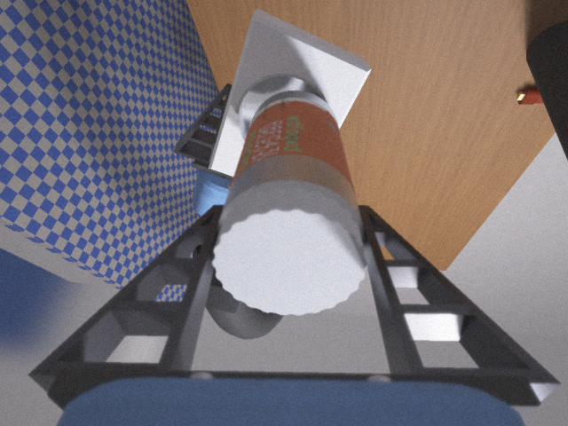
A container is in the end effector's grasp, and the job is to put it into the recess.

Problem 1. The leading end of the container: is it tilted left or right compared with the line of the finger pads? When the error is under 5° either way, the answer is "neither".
neither

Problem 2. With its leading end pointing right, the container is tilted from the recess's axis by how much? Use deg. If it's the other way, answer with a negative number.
1

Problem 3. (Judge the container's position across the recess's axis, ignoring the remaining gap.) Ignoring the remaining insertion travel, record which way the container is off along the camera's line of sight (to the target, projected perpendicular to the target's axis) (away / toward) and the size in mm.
Away, 4.0 mm

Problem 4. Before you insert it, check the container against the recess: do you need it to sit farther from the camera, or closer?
Closer

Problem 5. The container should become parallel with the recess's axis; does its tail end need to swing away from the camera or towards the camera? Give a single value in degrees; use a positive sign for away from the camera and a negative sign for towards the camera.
0

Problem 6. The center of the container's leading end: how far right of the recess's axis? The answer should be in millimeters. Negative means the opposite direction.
7.3
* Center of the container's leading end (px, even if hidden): (294, 134)
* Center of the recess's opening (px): (282, 124)
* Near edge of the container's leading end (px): (295, 92)
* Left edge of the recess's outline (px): (237, 123)
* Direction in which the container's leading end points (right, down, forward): [0.04, -0.61, 0.79]
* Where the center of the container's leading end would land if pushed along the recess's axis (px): (294, 130)
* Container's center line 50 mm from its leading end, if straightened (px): (294, 176)
